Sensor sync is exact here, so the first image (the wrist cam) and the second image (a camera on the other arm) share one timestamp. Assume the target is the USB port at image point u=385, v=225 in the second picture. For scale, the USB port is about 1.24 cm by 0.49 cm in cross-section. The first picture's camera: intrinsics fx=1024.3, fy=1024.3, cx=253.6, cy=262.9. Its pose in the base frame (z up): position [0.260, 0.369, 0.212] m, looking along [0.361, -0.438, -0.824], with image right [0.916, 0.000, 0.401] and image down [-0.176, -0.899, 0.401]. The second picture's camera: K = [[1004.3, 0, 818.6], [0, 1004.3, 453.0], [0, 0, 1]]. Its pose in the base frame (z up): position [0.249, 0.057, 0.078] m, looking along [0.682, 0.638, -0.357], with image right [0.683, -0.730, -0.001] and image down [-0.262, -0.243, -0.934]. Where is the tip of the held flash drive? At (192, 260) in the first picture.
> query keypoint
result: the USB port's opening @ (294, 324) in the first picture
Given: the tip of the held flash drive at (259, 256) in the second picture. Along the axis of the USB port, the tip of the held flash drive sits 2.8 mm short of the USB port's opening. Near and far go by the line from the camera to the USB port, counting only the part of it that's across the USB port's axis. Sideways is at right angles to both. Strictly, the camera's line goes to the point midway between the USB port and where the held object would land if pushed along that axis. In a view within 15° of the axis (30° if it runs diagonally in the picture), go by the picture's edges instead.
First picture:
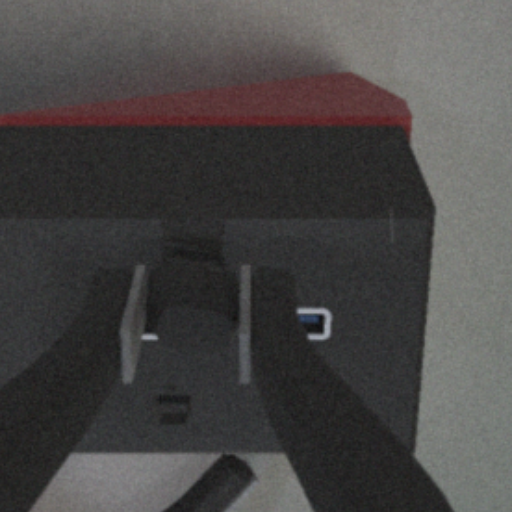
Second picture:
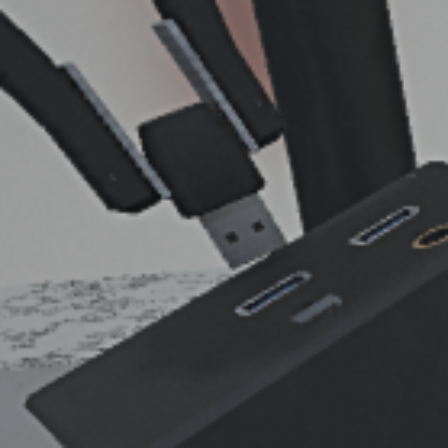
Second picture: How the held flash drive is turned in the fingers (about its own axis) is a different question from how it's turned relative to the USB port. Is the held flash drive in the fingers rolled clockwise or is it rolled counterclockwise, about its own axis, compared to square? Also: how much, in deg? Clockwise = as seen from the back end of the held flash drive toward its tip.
clockwise, 12 degrees

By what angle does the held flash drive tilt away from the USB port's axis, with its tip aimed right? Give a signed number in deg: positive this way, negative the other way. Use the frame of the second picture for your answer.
-3

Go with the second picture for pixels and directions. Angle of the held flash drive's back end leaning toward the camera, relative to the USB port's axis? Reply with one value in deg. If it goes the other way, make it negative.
-3

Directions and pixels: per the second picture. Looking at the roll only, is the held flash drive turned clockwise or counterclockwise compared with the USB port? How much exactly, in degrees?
clockwise, 12 degrees
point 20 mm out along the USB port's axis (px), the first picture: (298, 376)
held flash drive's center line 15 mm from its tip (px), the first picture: (193, 293)
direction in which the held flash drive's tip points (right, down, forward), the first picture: [-0.07, -0.40, 0.91]
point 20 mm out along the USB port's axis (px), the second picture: (330, 134)
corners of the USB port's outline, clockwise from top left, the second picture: (354, 239), (404, 209), (415, 211), (365, 242)
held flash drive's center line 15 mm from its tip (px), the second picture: (216, 186)
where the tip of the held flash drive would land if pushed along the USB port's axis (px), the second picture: (267, 268)
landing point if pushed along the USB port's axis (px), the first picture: (192, 253)
